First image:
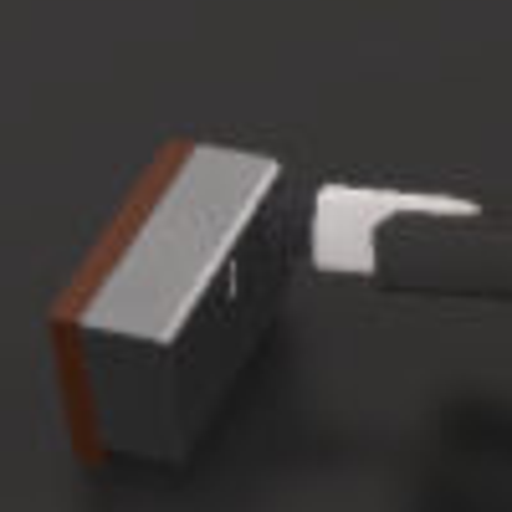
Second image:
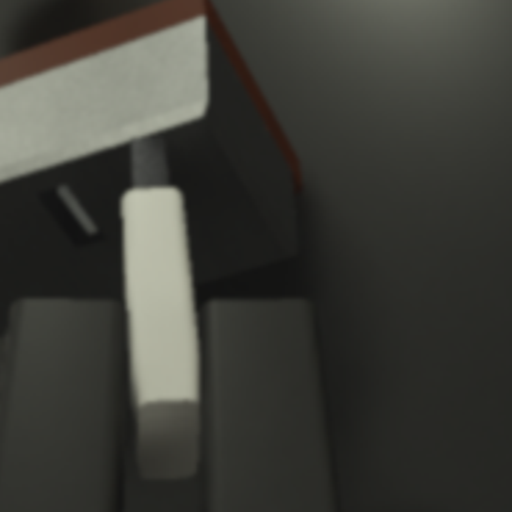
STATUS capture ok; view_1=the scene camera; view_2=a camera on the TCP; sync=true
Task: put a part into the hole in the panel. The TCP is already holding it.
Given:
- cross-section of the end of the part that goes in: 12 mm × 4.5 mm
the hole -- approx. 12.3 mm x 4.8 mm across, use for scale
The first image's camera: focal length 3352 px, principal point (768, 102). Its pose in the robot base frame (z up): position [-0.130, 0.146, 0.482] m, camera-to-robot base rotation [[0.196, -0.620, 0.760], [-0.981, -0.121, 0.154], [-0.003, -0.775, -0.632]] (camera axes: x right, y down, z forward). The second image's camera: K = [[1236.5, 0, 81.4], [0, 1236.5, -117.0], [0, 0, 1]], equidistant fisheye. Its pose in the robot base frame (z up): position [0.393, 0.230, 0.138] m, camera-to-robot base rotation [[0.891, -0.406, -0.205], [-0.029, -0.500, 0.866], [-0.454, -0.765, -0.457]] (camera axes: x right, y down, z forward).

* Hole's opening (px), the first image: (236, 282)
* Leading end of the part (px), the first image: (264, 221)
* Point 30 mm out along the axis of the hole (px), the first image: (375, 310)
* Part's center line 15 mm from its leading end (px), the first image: (335, 228)
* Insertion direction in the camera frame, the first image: [-0.96, -0.18, 0.22]
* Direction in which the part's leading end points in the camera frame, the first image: [-0.98, -0.09, 0.18]
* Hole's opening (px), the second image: (71, 217)
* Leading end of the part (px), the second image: (147, 170)
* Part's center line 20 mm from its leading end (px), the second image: (156, 279)
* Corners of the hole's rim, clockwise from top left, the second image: (35, 194), (66, 184), (107, 239), (76, 248)
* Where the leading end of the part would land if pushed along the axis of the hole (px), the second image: (147, 166)
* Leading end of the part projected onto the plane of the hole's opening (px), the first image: (261, 220)
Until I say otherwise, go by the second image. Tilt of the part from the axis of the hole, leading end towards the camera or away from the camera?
Away
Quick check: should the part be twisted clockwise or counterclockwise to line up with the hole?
counterclockwise
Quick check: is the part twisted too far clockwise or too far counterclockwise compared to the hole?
clockwise
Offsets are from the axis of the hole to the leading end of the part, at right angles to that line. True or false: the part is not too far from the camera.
True
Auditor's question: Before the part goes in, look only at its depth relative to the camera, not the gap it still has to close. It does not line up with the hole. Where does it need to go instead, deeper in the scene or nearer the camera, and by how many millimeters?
Deeper in the scene, 10.8 mm
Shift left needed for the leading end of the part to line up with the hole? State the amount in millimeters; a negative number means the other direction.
9.8
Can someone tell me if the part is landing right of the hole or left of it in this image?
It's landing right of it.
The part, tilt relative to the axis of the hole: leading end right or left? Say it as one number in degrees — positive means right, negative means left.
-4
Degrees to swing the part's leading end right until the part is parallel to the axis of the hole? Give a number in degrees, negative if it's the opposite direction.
4
